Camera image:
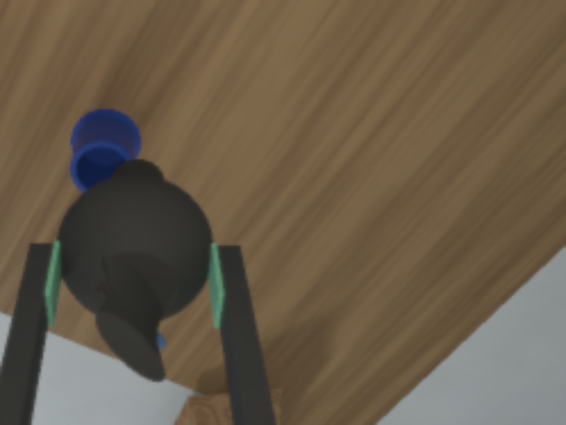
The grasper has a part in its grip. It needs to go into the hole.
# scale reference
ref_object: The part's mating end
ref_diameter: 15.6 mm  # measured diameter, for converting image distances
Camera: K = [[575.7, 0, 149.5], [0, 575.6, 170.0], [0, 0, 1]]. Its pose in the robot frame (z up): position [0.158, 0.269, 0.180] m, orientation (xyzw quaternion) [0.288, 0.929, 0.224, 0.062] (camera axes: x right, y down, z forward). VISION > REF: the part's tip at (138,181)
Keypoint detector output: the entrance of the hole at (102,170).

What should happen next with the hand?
Move the part 11 mm left and 2 mm away from the camera. Then slide it straight in.

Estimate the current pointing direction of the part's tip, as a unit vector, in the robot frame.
[-0.01, 0.01, -1.00]

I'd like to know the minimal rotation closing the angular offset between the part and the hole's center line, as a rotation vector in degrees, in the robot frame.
[0, -1, 0]

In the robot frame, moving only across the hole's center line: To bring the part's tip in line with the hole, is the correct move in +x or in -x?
+x

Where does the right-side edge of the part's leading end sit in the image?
(163,183)

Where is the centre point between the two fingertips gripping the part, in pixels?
(135,258)

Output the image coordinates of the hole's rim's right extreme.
(128,172)

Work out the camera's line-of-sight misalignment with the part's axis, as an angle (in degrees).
28

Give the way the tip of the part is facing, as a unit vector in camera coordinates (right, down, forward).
[0.00, -0.46, 0.89]

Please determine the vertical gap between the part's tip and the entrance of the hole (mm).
10

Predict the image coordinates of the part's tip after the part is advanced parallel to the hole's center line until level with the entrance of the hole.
(138,166)
